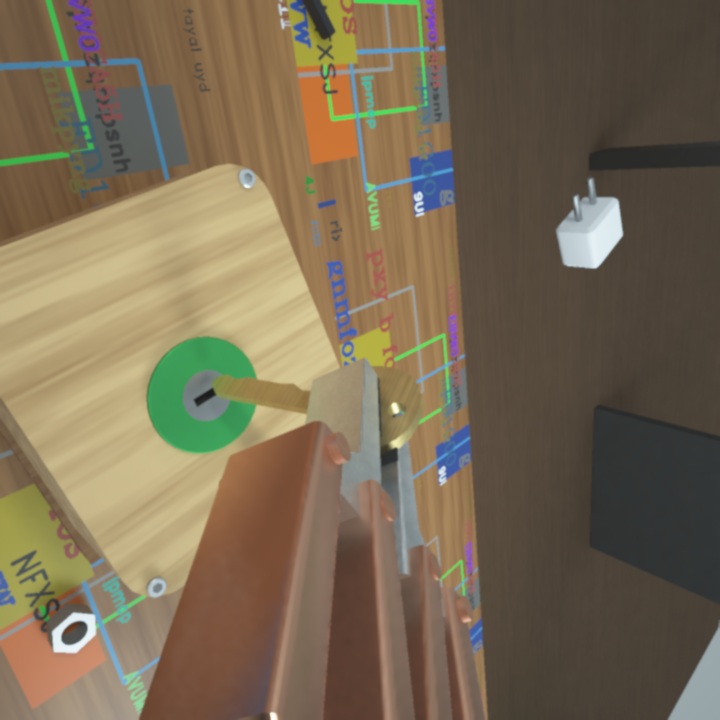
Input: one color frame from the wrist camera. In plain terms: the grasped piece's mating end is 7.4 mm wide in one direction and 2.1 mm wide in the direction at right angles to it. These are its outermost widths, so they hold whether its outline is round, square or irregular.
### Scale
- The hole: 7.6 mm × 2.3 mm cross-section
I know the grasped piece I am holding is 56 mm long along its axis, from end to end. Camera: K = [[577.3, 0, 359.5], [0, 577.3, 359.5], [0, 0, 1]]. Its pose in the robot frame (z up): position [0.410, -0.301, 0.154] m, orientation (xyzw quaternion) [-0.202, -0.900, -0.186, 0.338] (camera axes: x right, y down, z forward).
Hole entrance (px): (207, 395)
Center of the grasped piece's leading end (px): (215, 382)
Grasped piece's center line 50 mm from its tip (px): (393, 413)
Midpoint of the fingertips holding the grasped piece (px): (359, 399)
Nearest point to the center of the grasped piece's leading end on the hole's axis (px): (212, 397)
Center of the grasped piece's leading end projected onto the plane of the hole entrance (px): (209, 381)
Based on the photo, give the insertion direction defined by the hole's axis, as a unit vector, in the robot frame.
[0.00, 0.14, -0.99]
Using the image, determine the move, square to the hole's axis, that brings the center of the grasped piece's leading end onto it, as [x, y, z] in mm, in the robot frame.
[2.3, 3.0, 0.4]
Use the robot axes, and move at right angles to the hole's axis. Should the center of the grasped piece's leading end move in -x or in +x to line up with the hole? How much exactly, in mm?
+x, 2 mm
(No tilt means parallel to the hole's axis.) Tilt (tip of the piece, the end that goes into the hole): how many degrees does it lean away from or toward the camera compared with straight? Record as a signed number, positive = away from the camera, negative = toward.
-23°
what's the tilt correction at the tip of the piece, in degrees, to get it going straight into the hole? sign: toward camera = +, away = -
-23°
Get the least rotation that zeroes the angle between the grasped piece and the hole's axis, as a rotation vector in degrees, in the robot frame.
[14, 18, 3]
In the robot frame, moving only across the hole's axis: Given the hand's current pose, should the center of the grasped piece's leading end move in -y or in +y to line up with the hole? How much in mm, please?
+y, 3 mm
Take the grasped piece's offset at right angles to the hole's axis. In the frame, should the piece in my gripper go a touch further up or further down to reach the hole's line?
down
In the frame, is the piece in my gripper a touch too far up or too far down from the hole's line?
up
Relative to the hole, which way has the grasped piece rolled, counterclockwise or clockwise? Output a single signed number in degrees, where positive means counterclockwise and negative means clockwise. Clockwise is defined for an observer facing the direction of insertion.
15
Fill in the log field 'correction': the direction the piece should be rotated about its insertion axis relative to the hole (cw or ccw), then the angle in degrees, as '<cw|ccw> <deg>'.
cw 15
